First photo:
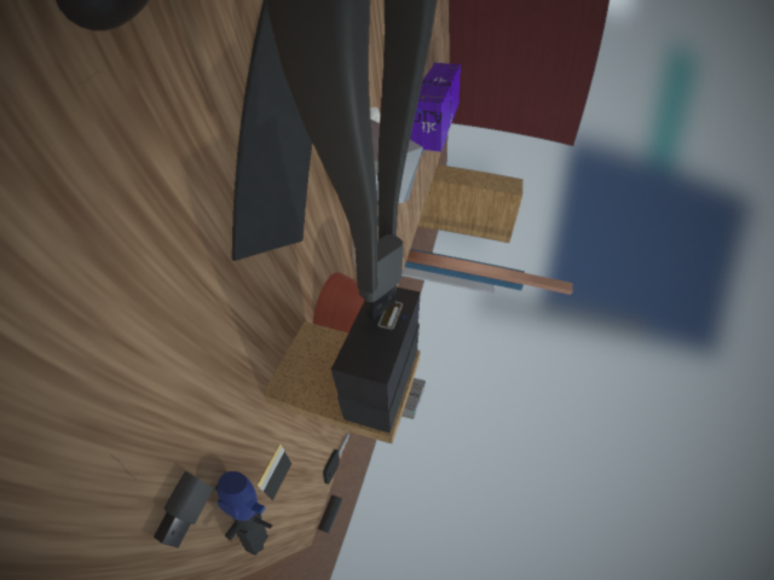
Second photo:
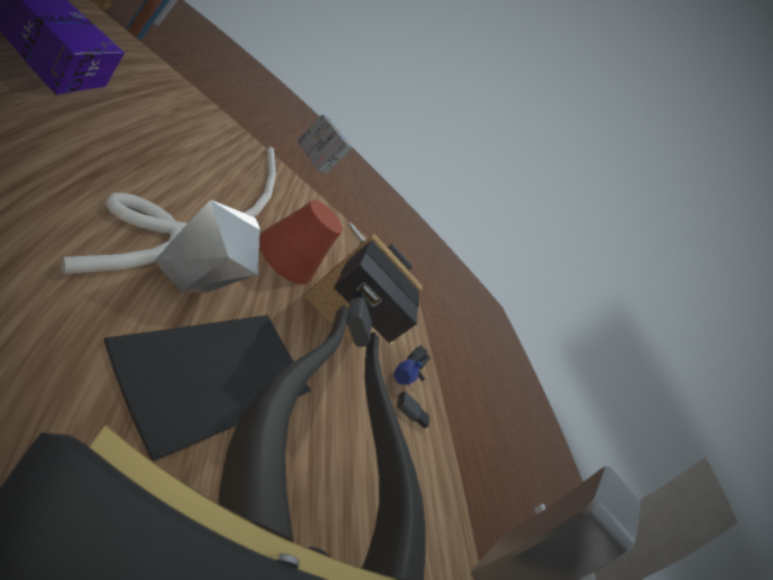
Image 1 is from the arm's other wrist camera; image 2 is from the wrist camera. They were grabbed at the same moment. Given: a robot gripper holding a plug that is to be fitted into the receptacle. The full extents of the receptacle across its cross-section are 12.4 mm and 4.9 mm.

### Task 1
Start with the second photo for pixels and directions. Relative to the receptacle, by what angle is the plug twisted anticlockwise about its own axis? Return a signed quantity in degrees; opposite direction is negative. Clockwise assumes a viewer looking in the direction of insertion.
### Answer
-27.2

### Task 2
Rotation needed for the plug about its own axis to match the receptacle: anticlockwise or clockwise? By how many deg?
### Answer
Anticlockwise, 27.2°

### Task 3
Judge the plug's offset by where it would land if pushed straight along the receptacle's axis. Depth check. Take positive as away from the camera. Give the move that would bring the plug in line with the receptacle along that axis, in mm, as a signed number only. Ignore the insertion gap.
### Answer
-3

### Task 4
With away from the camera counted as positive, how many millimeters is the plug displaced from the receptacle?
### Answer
3 mm

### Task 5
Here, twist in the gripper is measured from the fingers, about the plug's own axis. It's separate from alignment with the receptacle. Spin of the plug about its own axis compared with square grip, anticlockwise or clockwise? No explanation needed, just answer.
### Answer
Clockwise

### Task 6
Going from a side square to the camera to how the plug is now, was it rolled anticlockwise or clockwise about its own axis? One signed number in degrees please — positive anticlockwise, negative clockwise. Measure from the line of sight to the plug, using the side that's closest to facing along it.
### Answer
23.7

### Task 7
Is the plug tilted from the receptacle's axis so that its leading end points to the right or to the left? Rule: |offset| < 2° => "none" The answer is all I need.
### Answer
Left

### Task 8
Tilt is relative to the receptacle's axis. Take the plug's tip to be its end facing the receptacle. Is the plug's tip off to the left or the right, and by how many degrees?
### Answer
The left, 5.3°

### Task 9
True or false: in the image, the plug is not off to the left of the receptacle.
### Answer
False
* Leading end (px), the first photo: (380, 307)
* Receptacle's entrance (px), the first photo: (390, 314)
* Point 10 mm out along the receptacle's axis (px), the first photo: (390, 295)
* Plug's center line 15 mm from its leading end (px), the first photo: (380, 280)
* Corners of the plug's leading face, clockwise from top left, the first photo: (364, 313), (387, 295), (396, 302), (372, 320)
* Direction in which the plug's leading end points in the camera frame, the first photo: [-0.02, 0.65, 0.76]
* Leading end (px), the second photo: (362, 300)
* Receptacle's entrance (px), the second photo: (369, 294)
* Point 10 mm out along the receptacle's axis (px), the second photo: (366, 303)
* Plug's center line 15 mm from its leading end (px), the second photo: (360, 315)
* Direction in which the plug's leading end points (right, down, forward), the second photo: [0.00, -0.43, 0.90]
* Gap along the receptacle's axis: 2 mm
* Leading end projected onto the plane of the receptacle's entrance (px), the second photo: (363, 299)
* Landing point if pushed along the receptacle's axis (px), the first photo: (380, 311)

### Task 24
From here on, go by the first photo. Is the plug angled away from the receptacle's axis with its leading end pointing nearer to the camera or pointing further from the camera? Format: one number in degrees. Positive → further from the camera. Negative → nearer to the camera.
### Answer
5.0
